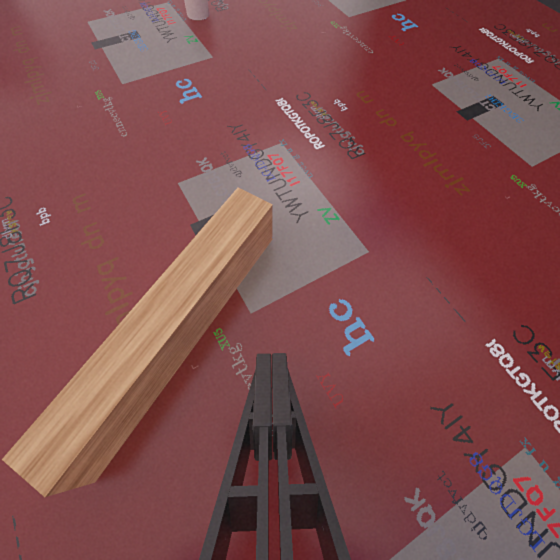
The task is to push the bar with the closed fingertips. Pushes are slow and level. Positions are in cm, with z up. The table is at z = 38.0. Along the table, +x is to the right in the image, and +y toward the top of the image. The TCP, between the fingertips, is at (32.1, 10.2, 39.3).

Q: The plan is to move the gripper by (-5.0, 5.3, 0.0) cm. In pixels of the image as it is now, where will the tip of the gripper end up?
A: (169, 255)

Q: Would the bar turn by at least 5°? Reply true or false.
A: true
